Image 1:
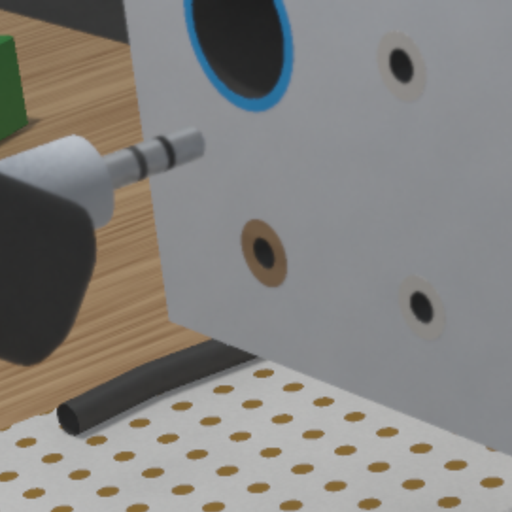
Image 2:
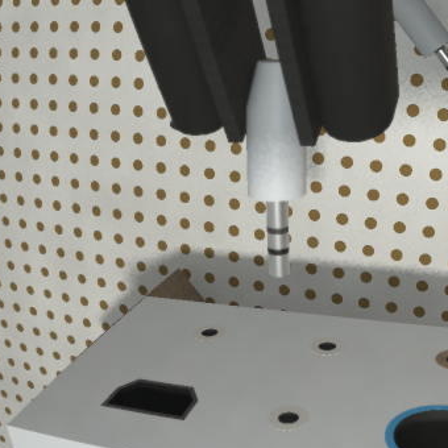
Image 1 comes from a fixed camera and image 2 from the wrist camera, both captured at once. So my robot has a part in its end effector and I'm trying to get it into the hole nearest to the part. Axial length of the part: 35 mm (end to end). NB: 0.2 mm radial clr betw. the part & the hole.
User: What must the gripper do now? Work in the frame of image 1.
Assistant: It's lined up and straight, so guide it straight in.
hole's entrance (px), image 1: (401, 65)
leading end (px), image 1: (197, 140)
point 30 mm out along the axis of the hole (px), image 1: (182, 146)
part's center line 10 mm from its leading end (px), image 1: (118, 169)
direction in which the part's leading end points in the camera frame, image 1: [0.76, -0.37, 0.53]
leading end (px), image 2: (279, 275)
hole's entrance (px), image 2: (288, 417)
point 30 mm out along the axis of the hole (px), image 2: (279, 264)
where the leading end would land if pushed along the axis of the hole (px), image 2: (288, 417)
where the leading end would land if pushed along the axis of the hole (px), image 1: (401, 65)
